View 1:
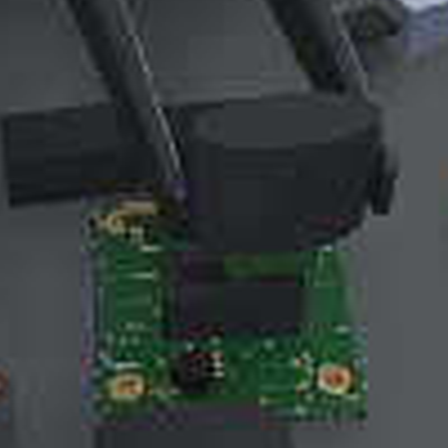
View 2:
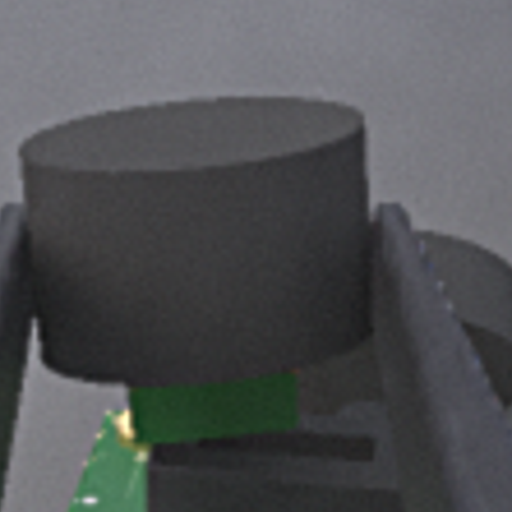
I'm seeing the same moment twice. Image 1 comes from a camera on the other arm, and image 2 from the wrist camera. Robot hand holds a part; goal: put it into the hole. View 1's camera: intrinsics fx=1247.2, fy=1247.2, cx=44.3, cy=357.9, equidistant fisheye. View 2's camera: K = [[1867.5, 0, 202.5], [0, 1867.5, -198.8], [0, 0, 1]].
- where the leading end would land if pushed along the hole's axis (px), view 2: (214, 436)
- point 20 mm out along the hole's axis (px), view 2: (285, 245)

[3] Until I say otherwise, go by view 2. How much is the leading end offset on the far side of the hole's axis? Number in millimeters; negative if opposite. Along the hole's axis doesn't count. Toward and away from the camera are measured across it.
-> 1.0
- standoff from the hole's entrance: 0.8 mm

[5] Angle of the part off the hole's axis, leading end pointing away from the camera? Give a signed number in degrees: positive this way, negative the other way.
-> 5

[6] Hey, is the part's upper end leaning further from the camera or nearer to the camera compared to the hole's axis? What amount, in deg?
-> nearer, 5 deg
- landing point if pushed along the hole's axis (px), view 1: (269, 271)
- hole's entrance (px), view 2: (283, 442)
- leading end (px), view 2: (214, 428)
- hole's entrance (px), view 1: (231, 272)

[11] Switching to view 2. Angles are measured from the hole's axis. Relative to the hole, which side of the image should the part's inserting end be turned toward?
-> Left

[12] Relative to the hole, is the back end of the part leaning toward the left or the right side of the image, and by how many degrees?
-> Toward the left side, 4 degrees
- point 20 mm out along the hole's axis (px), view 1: (235, 186)

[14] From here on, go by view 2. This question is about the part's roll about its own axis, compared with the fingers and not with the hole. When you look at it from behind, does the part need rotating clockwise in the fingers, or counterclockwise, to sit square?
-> clockwise

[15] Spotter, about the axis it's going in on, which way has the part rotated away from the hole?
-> Counterclockwise

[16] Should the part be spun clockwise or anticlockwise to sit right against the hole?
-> clockwise
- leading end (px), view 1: (270, 268)

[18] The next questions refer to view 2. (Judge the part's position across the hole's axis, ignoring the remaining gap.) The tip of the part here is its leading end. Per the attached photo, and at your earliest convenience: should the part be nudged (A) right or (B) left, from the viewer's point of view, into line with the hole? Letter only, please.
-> A
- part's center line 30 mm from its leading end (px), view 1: (288, 124)
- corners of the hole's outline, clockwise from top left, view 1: (179, 264), (279, 261), (282, 279), (181, 283)
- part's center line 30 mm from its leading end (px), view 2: (193, 142)

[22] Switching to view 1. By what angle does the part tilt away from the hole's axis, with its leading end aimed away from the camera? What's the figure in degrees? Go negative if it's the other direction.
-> -5

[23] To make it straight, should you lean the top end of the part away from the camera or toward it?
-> toward

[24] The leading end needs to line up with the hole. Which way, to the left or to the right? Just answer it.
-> left

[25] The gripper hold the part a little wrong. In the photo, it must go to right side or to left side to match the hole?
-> Left side
